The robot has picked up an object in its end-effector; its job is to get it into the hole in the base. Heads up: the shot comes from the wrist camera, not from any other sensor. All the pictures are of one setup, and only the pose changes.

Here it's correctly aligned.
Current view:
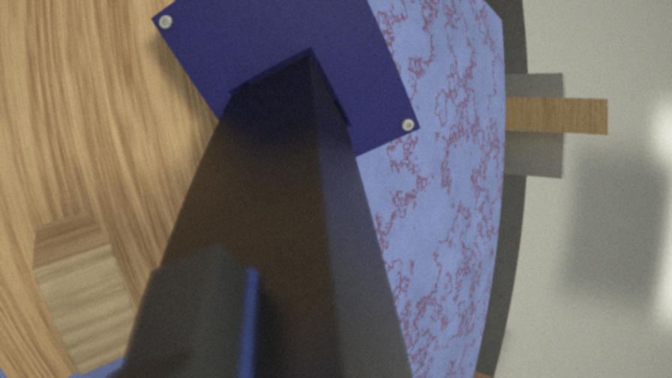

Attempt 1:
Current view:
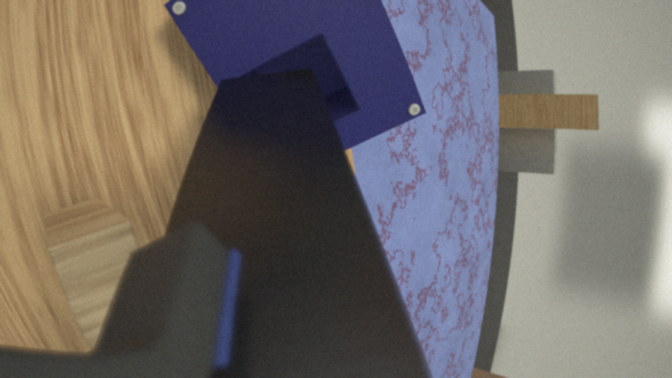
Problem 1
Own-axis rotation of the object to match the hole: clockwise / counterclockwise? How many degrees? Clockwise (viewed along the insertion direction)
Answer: 23° counterclockwise
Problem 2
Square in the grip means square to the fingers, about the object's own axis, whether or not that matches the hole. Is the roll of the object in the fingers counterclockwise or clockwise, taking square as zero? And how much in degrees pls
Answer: 23° clockwise
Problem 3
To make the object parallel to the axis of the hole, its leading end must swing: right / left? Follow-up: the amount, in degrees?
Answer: 3° right
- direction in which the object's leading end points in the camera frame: [-0.17, -0.57, 0.81]

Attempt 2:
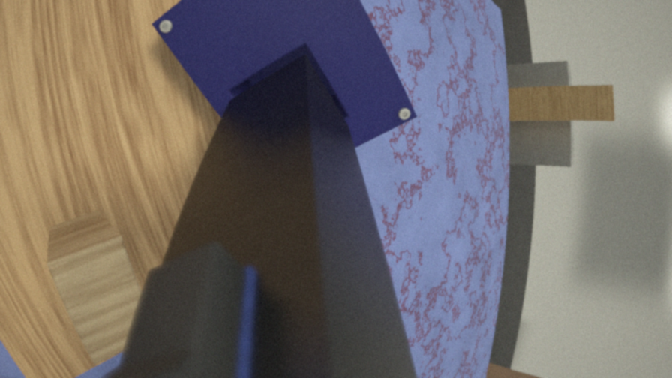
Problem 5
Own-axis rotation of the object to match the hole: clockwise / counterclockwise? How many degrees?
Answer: 0°
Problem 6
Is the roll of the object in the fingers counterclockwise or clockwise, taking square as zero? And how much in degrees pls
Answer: 3° counterclockwise
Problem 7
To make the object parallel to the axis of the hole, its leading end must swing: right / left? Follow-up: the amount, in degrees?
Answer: 0°
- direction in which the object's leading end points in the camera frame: [-0.09, -0.58, 0.81]

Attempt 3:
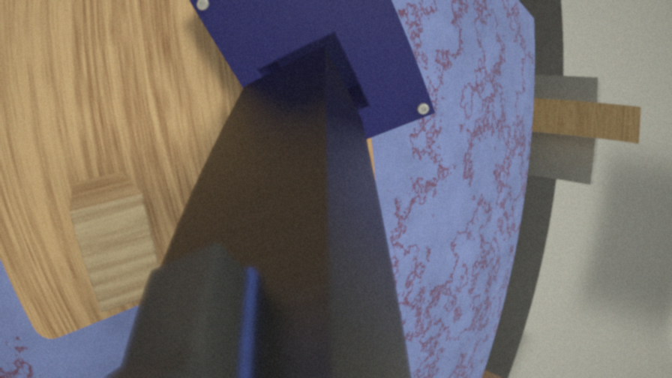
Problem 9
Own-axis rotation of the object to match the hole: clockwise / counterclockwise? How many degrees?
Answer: 0°
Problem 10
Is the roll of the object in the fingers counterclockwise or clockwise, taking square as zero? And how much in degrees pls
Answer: 0°
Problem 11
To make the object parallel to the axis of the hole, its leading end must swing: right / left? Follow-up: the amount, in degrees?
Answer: 3° right
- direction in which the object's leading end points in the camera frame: [-0.03, -0.61, 0.79]

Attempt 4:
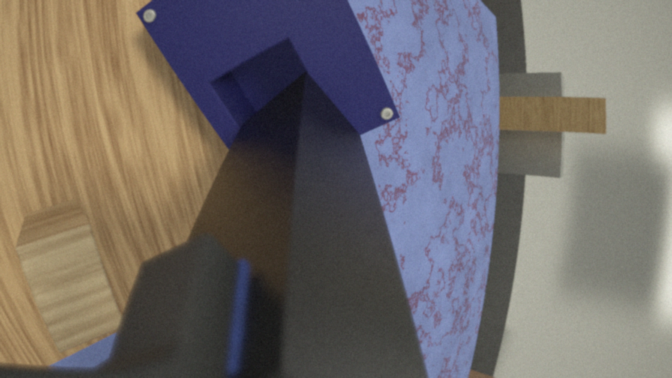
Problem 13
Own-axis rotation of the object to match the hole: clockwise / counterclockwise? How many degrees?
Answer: 12° clockwise
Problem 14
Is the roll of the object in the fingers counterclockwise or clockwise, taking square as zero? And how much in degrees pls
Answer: 12° counterclockwise
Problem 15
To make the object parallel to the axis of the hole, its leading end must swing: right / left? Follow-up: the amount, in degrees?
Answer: 3° left
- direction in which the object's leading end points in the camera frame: [-0.06, -0.52, 0.85]

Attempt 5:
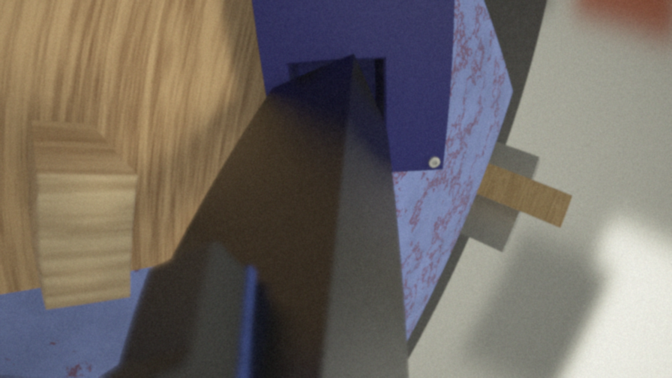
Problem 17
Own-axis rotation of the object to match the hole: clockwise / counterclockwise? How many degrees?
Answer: 20° clockwise
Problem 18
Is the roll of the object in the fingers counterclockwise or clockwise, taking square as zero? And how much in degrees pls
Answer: 1° clockwise
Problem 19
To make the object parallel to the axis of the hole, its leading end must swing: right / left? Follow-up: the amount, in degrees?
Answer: 5° left
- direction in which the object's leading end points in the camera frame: [0.07, -0.59, 0.80]

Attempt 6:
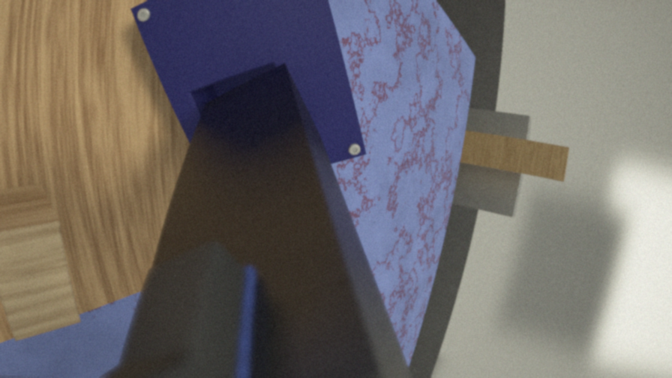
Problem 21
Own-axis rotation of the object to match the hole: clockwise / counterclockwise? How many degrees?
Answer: 8° clockwise
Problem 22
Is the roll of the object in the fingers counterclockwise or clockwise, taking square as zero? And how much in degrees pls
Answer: 4° clockwise
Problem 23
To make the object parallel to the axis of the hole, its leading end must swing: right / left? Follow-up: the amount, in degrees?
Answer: 4° right
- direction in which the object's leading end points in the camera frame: [-0.20, -0.55, 0.81]
